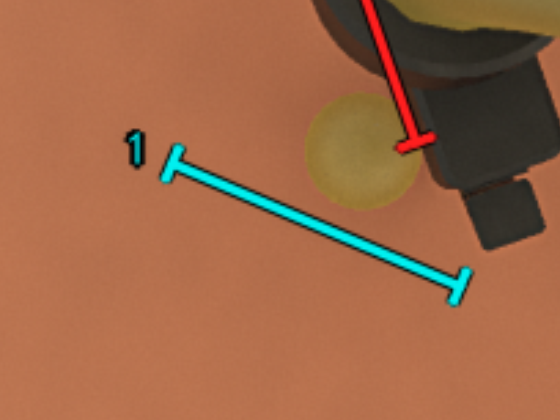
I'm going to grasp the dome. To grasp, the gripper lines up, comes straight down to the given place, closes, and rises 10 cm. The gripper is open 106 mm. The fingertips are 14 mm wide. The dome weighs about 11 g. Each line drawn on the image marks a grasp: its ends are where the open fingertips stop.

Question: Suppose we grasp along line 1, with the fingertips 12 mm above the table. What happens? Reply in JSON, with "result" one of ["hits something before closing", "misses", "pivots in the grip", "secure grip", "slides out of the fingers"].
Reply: {"result": "misses"}
